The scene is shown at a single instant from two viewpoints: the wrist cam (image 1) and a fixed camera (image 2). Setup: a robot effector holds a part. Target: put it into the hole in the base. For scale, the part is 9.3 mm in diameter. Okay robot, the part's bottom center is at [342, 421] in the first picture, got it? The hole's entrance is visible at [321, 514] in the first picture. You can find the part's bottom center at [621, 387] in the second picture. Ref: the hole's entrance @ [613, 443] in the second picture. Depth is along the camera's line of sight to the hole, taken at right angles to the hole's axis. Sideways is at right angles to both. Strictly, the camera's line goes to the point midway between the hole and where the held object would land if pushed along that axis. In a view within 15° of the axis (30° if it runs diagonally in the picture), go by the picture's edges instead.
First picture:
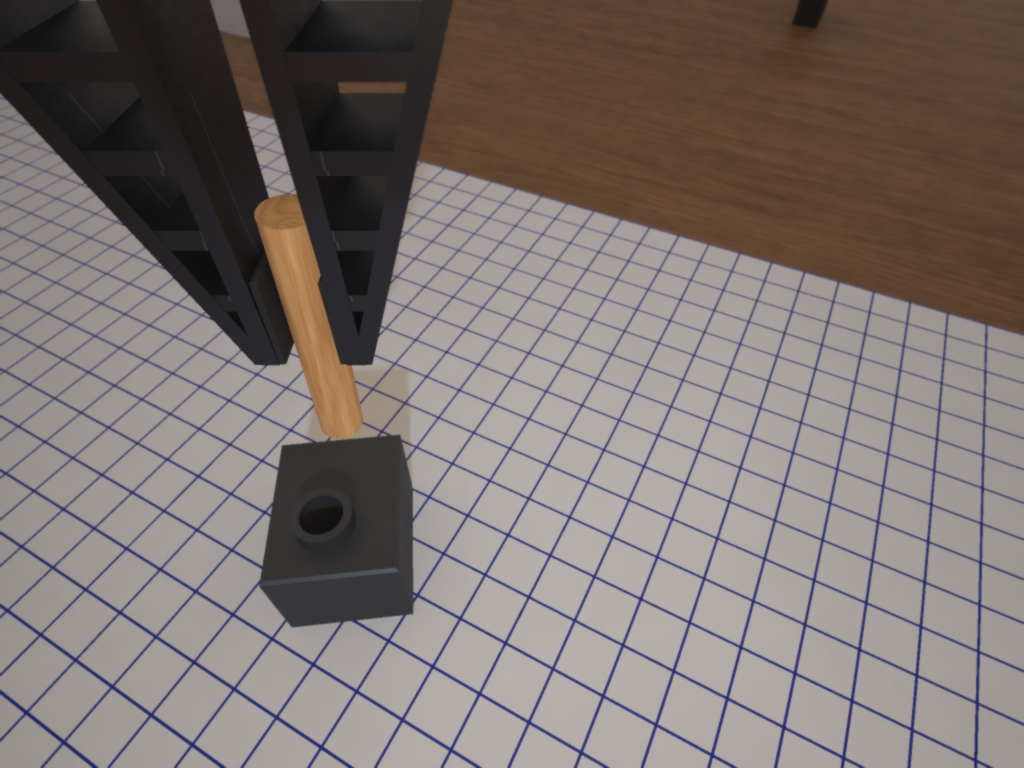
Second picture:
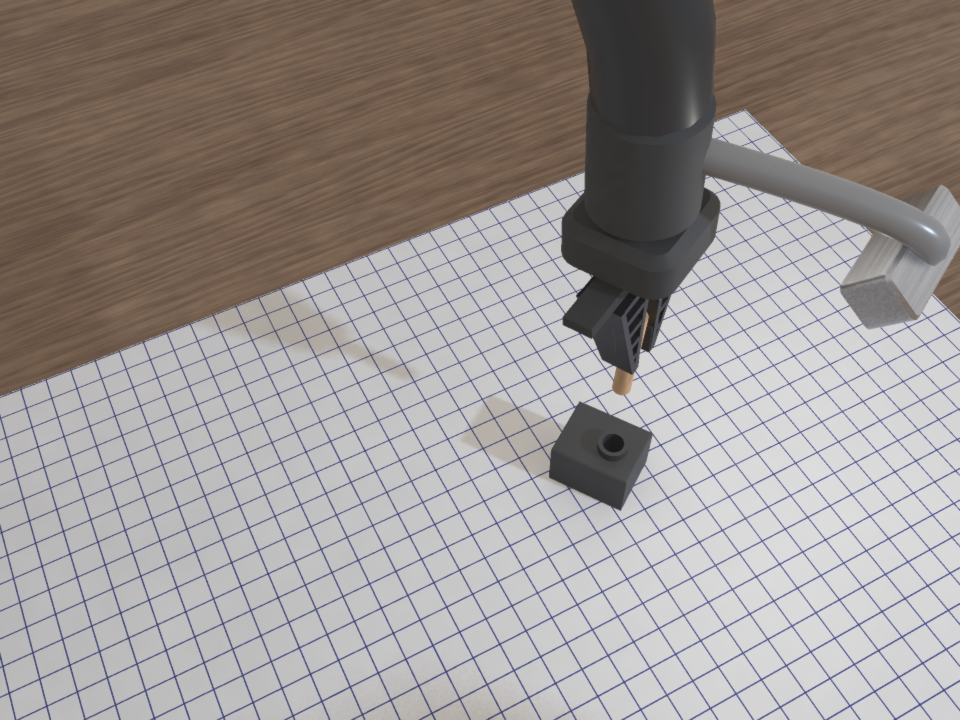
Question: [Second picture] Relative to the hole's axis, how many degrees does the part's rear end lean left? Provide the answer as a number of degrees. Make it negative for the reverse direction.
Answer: -2.1
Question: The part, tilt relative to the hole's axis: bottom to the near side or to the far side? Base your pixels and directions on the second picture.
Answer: Near side
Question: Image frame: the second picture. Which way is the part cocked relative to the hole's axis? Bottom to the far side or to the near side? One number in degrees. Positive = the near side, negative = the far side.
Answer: 2.7
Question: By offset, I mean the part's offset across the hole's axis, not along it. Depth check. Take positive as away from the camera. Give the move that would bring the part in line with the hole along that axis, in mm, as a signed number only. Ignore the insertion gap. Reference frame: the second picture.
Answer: -13
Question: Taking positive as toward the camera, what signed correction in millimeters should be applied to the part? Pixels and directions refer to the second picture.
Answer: +13 mm
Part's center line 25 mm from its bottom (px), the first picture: [321, 345]
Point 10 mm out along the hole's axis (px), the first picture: [311, 494]
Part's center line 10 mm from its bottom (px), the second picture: [624, 375]
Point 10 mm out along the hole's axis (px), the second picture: [615, 432]
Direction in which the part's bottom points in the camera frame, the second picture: [-0.03, 0.61, 0.79]
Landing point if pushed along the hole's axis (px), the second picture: [615, 422]
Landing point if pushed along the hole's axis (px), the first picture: [368, 495]
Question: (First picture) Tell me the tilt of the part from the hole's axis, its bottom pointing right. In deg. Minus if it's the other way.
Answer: -2.5
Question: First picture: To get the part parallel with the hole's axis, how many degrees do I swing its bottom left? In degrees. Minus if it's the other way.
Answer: -2.5
